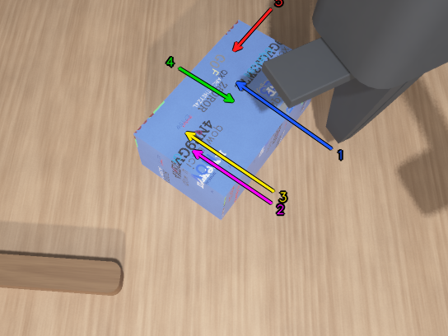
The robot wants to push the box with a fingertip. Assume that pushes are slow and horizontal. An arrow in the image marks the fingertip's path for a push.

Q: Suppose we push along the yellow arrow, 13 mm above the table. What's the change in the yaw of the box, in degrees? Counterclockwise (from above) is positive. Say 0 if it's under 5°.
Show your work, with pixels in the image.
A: The push goes from (273, 191) to (187, 133).
In the image, it goes mostly left.
The center of mass is at (230, 117). Projected to the push's height, it's at (229, 124).
The push's line passes below the center of mass.
Pushing left, below the center of mass, turns it clockwise.
Answer: -46
